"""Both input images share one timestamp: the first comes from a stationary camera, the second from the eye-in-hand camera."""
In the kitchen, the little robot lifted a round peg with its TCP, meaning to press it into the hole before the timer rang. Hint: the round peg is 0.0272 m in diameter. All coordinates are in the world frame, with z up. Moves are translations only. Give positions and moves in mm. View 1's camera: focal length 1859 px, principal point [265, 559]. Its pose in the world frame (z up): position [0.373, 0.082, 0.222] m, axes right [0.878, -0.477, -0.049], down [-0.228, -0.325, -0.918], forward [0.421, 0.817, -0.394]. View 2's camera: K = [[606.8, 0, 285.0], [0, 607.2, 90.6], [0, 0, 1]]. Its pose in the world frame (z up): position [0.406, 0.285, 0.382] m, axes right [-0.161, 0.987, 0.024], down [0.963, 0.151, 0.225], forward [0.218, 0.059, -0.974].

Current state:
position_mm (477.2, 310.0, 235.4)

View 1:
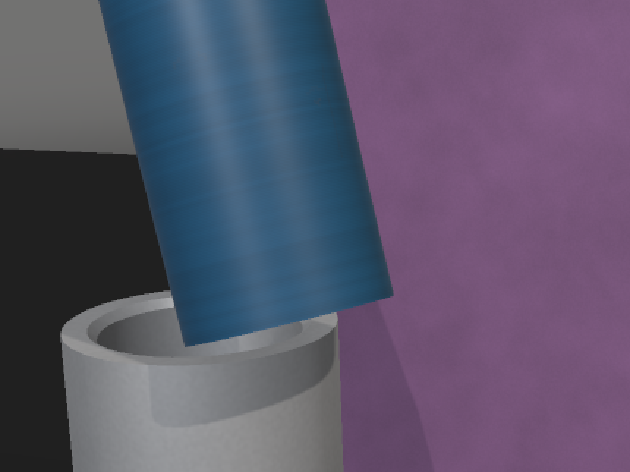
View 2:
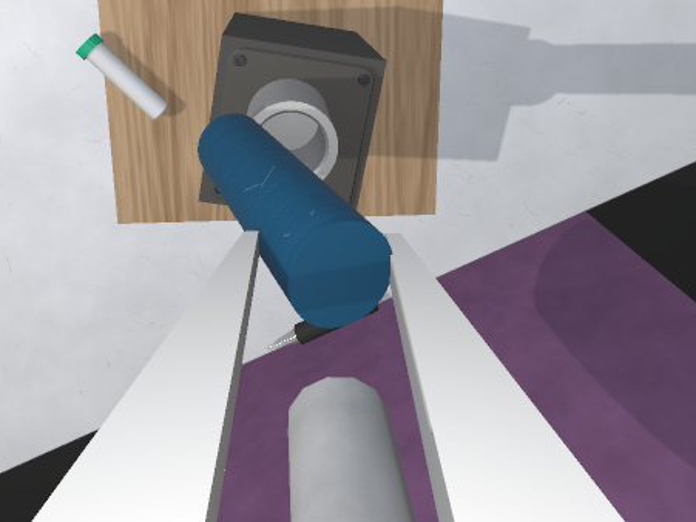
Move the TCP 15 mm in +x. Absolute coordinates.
(492.2, 310.0, 235.4)
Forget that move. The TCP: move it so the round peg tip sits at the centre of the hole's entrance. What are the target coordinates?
(475.6, 332.8, 230.1)
